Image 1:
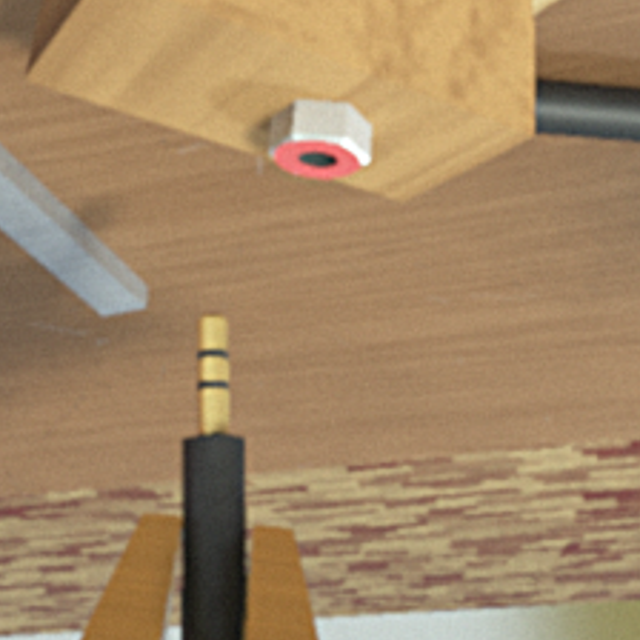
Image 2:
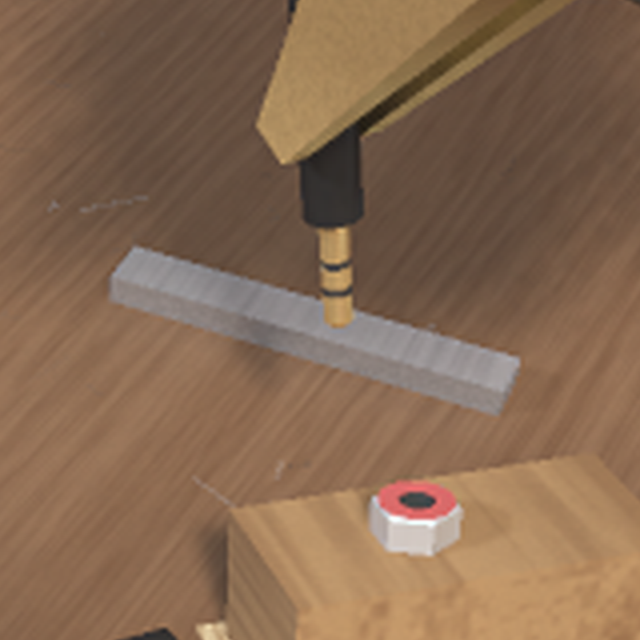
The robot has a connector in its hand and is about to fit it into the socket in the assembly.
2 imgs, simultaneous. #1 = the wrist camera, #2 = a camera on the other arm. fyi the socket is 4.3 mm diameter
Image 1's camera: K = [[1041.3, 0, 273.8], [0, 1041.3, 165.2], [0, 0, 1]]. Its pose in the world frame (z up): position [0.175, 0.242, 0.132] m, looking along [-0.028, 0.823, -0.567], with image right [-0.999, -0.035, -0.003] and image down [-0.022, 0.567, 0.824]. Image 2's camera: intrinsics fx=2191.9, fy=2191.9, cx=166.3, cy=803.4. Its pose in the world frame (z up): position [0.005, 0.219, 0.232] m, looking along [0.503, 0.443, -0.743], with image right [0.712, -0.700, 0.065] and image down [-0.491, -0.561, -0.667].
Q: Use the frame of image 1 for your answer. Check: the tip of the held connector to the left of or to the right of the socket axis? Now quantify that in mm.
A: 9.6 mm left

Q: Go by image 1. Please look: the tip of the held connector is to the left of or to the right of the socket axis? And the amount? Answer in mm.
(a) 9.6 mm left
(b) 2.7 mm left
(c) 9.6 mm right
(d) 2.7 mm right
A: a

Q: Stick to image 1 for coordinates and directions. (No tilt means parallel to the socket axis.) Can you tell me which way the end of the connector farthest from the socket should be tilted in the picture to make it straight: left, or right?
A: Left

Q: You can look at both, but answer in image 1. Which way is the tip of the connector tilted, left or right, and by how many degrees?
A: Left, 7.6 degrees

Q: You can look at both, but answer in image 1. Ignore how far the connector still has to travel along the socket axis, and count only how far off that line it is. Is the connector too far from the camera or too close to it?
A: Too far from the camera, by 21.8 mm.

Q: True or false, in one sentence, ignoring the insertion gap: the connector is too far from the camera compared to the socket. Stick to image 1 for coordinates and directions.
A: True, it is too far from the camera.
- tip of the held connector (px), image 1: [212, 316]
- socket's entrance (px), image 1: [318, 159]
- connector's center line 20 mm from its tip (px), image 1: [213, 495]
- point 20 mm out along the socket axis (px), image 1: [300, 351]
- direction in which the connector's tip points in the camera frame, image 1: [-0.03, -0.92, 0.40]
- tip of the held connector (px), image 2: [338, 322]
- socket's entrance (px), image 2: [416, 500]
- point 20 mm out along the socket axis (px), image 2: [430, 338]
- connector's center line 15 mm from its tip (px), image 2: [332, 206]
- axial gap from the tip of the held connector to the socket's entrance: 11.4 mm
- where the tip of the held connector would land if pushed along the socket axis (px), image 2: [333, 409]
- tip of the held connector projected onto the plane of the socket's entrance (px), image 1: [223, 225]

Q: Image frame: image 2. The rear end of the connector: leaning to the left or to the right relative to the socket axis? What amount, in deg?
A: 5.5° left

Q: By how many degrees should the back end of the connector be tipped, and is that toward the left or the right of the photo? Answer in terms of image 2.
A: 5.5°, toward the right.
